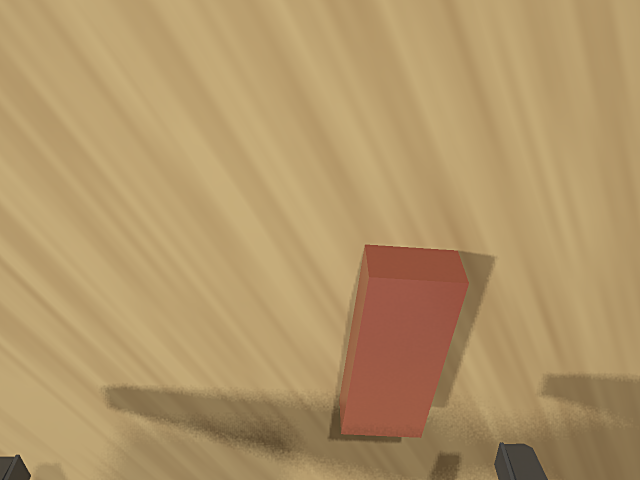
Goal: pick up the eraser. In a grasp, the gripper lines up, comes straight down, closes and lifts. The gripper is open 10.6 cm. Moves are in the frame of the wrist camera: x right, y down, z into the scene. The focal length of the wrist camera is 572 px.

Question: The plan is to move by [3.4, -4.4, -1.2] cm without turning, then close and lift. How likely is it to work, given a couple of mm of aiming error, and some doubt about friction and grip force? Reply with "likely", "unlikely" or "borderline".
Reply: borderline

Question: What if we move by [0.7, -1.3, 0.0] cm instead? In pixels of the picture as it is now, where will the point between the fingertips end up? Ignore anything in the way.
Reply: [290, 403]
